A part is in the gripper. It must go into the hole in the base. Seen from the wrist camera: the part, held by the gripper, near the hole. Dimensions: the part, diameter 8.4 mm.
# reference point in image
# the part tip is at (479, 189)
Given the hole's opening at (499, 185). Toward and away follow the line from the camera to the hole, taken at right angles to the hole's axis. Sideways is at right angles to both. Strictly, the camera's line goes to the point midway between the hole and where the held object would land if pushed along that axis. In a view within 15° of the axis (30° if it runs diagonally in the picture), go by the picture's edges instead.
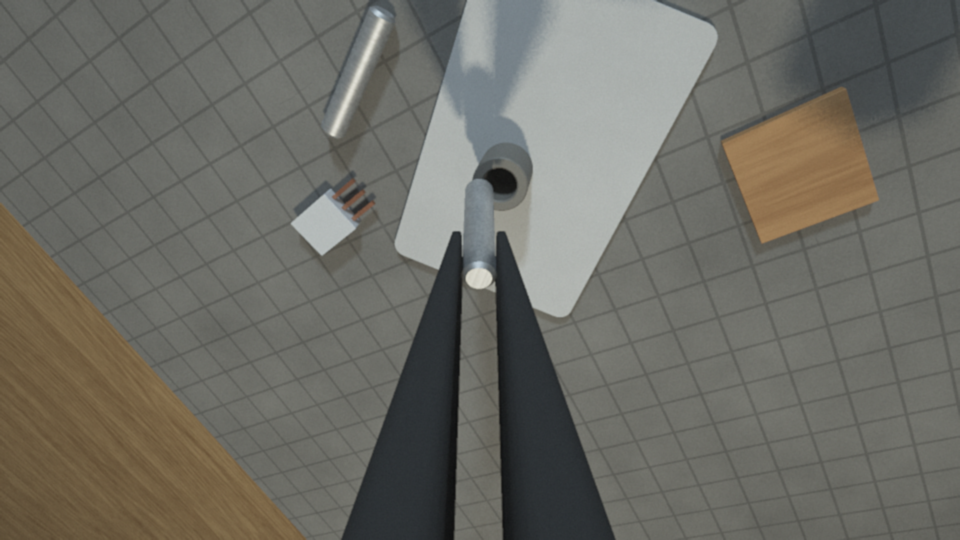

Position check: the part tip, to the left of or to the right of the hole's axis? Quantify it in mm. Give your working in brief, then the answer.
Tip at (479, 189), hole at (499, 185)
Gap along the axis ≈ 4.6 mm
Pushed straight in, it lands at (481, 184)
Its miss has a component of 16.4 px left
Scale that way ≈ 3.26 px/mm
Offset = 16.4 / 3.26 = 5.0 mm
Answer: 5.0 mm left
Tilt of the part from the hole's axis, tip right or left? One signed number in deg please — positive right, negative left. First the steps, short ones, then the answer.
Tip at (479, 189)
30 mm back along its center line: (479, 247)
If it were straight, that would be at (457, 231)
The difference has a component of 26.0 px right
At about 3.91 px/mm, that's 26.0 / 3.91 = 6.6 mm
Its rear end leans asin(6.6 / 30) = 13° that way, so its tip points left
Answer: -13
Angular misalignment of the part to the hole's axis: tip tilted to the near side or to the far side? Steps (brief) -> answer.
Tip at (479, 189)
30 mm back along its center line: (479, 247)
If it were straight, that would be at (457, 231)
The difference has a component of 6.1 px to the far side
At about 3.44 px/mm, that's 6.1 / 3.44 = 1.8 mm
Its rear end leans asin(1.8 / 30) = 3° that way, so its tip points to the near side
Answer: near side
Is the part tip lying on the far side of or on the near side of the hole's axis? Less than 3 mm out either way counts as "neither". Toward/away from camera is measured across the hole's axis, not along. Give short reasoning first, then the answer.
Tip at (479, 189), hole at (499, 185)
Gap along the axis ≈ 4.6 mm
Pushed straight in, it lands at (481, 184)
Its miss has a component of 7.2 px to the far side
Scale that way ≈ 3.04 px/mm
Offset = 7.2 / 3.04 = 2.4 mm
Answer: neither
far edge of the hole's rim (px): (492, 199)
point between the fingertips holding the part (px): (478, 256)
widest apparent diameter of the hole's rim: 35 px
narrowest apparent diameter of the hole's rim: 32 px
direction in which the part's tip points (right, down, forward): [0.00, -0.61, 0.79]
